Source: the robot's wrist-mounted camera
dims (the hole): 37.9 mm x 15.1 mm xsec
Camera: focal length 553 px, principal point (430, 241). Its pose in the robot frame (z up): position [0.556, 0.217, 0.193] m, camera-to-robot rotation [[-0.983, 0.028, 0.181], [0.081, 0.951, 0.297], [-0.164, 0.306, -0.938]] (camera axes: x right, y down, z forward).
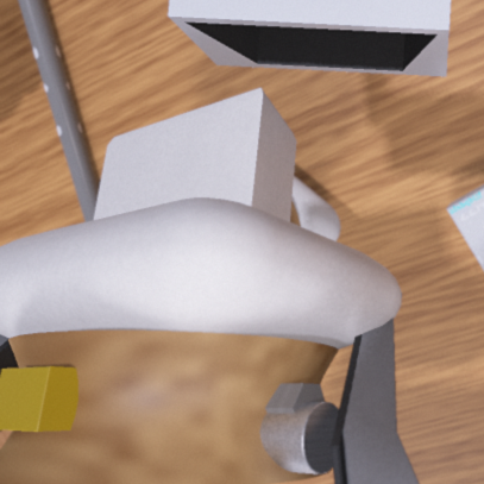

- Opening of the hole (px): (320, 49)
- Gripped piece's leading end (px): (213, 131)
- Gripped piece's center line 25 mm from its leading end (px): (195, 275)
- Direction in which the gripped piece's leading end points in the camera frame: [0.01, -0.96, 0.28]
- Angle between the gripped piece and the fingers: 47.9°
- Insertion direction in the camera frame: [0.06, -1.00, 0.08]
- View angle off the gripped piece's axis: 64.4°
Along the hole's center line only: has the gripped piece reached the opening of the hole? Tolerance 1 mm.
No
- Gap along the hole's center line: 13 mm
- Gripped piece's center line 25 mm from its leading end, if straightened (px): (201, 278)
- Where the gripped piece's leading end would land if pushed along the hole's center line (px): (220, 57)
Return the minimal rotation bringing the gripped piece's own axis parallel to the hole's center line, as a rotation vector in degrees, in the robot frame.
[-11, 3, -4]
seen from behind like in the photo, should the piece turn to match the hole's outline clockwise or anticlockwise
clockwise
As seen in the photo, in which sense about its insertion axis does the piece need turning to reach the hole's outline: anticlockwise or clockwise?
clockwise
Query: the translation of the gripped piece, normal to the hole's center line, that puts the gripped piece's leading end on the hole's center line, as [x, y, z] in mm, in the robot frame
[-19.2, 0.3, 2.6]
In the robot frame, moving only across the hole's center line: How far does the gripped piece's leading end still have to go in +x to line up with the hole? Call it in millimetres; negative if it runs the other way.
-19
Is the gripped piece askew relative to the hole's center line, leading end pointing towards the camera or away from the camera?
Away
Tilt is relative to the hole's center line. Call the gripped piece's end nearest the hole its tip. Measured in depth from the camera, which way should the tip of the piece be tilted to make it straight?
Toward the camera
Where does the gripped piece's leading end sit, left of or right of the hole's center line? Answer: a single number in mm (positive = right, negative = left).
-16
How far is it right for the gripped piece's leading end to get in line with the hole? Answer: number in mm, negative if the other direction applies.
+16
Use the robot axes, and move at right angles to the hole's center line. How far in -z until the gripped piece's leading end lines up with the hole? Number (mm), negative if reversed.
-3
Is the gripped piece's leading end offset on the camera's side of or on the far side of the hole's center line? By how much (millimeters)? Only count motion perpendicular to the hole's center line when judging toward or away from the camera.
11 mm to the far side
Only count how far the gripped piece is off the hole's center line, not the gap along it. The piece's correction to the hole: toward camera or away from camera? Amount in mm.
Toward camera, 11 mm.
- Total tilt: 12.6°
